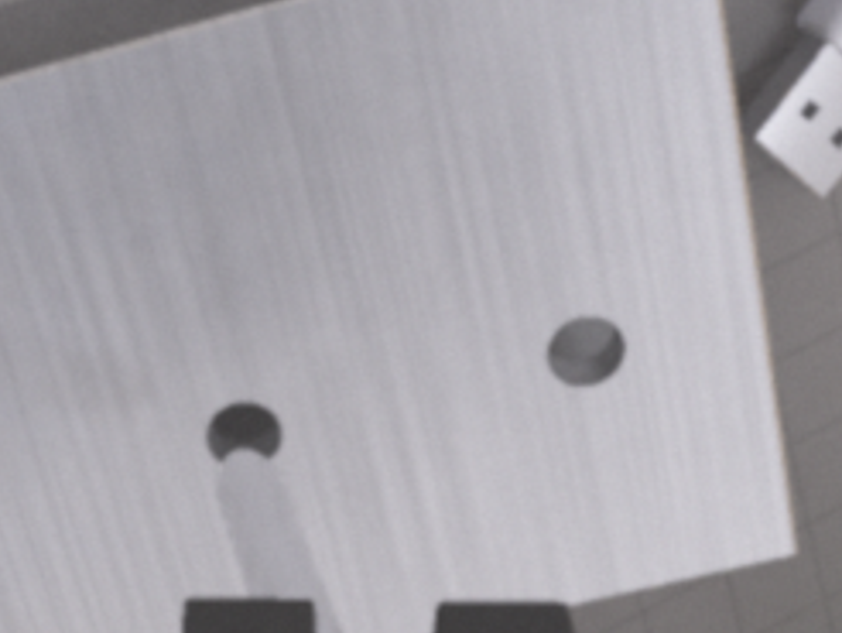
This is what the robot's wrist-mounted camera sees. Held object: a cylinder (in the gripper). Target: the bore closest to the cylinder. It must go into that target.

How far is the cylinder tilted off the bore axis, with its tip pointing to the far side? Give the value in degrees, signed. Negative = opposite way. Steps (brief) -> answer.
If it were straight, the cylinder would be seen about 29° from end-on
It's seen about 32° from end-on
Its back end leans 32 - 29 = 3° to the far side, so its tip points to the near side
So: -3
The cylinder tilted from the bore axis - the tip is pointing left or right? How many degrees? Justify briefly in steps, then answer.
Tip at [241, 465]
10 mm back along its center line: [266, 534]
If it were straight, that would be at [246, 532]
The difference has a component of 19.6 px right
At about 13.87 px/mm, that's 19.6 / 13.87 = 1.4 mm
Its back end leans asin(1.4 / 10) = 8° that way, so its tip points left
So: left, 8°
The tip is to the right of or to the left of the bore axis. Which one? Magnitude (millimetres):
left, 0.4 mm
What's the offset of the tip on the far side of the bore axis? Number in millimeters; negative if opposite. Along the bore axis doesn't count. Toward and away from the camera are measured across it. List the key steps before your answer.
Tip at [241, 465], bore at [244, 436]
Gap along the axis ≈ 10.1 mm
Pushed straight in, it lands at [237, 404]
Its miss has a component of 31.8 px to the near side
Scale that way ≈ 11.14 px/mm
Offset = 31.8 / 11.14 = 2.9 mm
So: -2.9
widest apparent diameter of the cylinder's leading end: 38 px
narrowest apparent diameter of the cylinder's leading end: 32 px
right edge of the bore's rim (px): [282, 433]
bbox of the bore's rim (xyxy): [206, 401, 282, 469]
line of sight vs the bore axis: 28°
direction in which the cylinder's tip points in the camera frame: [-0.13, -0.57, 0.81]
